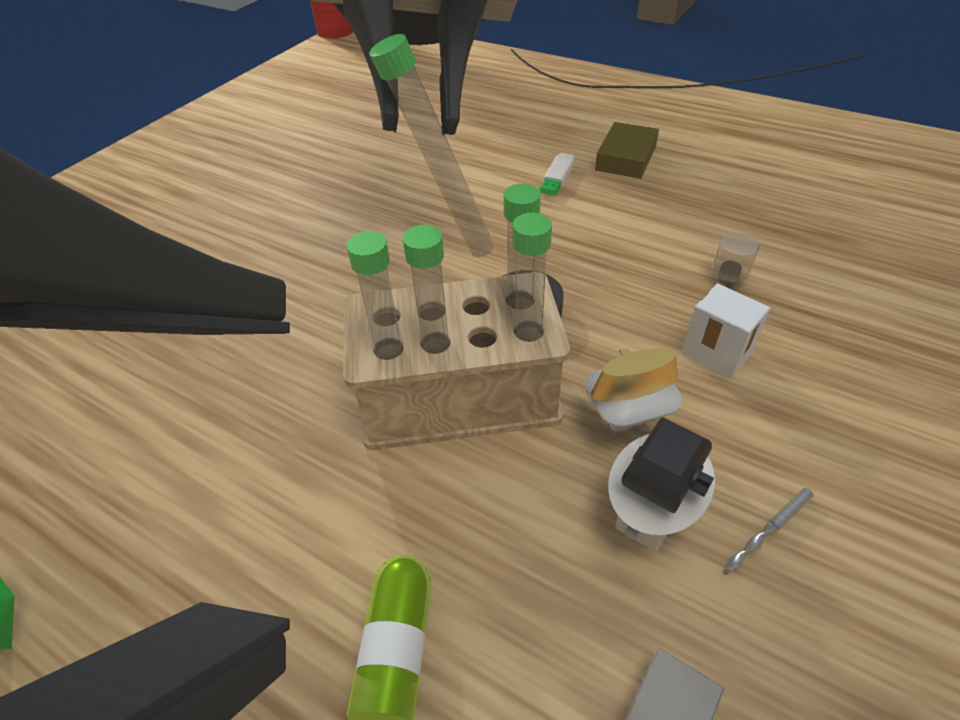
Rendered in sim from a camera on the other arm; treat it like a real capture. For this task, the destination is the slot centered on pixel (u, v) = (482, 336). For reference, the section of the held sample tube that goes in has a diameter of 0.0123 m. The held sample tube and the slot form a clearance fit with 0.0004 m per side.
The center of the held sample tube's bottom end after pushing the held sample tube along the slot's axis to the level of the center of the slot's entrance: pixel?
(483, 264)

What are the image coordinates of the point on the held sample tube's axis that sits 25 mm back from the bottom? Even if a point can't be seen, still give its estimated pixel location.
(464, 210)

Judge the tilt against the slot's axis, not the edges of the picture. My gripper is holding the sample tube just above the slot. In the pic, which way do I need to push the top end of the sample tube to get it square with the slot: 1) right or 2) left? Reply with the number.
1

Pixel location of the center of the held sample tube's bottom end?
(482, 249)

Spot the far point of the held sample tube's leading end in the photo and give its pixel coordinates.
(482, 242)

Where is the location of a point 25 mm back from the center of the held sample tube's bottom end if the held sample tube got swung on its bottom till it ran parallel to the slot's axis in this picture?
(481, 206)

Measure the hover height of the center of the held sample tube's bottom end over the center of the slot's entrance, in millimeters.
9 mm

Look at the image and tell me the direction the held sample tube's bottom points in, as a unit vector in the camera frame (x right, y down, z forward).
[0.35, 0.62, 0.70]

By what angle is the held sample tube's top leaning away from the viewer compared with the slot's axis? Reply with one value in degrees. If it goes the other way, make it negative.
-1

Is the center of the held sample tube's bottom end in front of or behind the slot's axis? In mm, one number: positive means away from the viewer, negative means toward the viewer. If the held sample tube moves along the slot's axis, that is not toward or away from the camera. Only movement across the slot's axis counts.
52

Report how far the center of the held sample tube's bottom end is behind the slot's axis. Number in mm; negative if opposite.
52

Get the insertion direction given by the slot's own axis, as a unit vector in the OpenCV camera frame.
[0.04, 0.68, 0.73]
